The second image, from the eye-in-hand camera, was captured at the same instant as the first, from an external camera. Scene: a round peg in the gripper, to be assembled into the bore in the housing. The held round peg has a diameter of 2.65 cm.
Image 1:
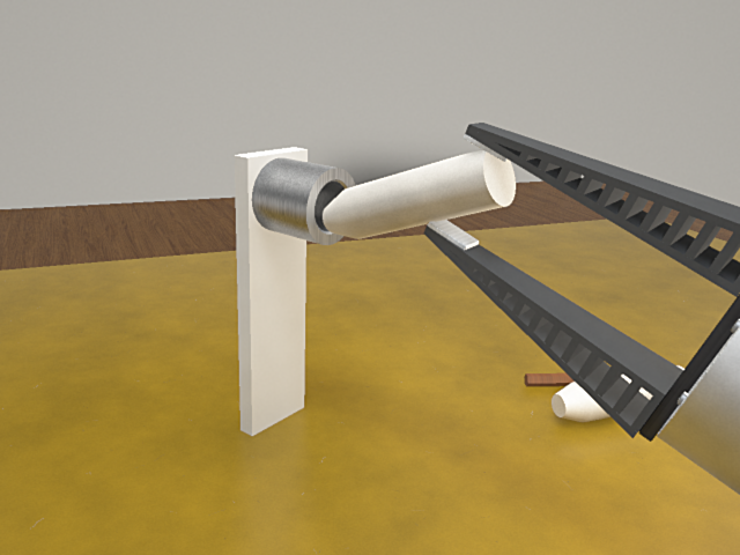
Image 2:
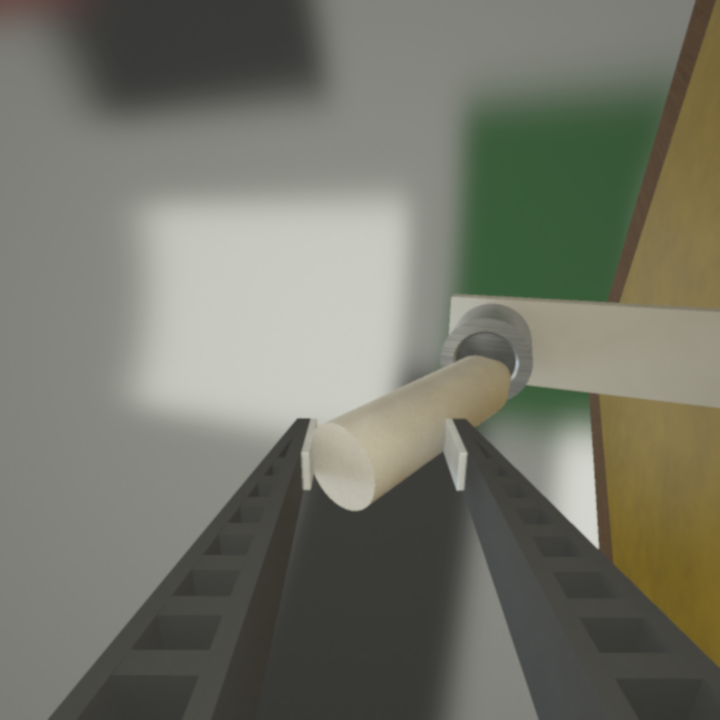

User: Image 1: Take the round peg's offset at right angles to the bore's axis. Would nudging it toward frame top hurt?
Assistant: No

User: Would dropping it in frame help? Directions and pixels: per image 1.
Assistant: No

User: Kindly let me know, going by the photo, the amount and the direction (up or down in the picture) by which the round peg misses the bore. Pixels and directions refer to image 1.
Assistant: Down, 6 mm

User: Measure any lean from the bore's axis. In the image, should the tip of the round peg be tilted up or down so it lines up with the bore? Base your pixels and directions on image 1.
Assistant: up

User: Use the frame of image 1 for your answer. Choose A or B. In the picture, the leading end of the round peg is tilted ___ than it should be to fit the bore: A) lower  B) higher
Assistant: A

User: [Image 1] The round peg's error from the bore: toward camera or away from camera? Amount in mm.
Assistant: Toward camera, 3 mm.

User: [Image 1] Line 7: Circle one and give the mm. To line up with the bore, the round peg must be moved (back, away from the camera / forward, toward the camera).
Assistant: Back, away from the camera, 3 mm

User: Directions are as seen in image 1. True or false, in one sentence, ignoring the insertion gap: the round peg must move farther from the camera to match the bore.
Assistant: True, it must move farther from the camera.

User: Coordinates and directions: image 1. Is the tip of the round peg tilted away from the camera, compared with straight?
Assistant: Yes

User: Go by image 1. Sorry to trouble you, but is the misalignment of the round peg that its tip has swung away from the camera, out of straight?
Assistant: Yes
